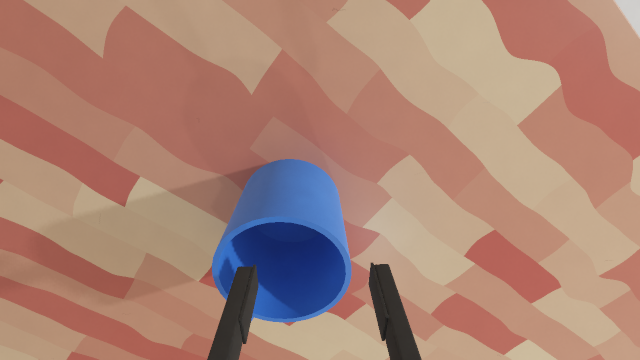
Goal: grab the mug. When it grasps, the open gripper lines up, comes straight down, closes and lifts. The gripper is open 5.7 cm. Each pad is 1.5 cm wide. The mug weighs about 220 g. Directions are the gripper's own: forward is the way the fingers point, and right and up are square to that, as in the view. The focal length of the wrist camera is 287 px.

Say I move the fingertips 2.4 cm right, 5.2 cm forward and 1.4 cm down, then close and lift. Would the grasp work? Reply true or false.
true

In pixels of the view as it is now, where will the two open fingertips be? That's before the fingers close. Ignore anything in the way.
(307, 235) and (388, 233)

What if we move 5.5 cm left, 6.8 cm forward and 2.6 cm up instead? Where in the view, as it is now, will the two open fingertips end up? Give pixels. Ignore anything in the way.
(189, 173) and (274, 172)

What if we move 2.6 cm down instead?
(261, 310) and (365, 308)

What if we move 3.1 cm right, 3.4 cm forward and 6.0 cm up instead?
(317, 139) and (424, 138)

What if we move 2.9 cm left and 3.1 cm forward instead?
(218, 238) and (313, 236)

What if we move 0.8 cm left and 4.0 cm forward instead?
(255, 229) and (345, 227)

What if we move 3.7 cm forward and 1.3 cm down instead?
(269, 248) and (357, 247)

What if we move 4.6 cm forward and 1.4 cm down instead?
(271, 240) and (355, 239)

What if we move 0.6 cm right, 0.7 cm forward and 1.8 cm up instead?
(267, 237) and (380, 235)
